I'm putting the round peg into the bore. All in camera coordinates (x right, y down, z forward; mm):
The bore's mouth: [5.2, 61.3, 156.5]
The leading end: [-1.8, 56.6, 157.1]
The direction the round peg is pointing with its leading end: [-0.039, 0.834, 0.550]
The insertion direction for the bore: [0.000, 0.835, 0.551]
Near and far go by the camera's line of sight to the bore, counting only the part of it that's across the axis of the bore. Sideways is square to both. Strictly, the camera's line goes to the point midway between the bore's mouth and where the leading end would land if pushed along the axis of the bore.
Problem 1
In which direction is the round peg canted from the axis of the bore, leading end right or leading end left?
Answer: Left
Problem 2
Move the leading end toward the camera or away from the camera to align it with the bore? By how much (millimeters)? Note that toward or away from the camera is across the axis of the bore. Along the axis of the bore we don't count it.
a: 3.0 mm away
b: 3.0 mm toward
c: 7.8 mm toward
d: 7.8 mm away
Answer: b
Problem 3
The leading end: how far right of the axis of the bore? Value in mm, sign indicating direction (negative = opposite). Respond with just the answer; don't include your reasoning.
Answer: -7.1
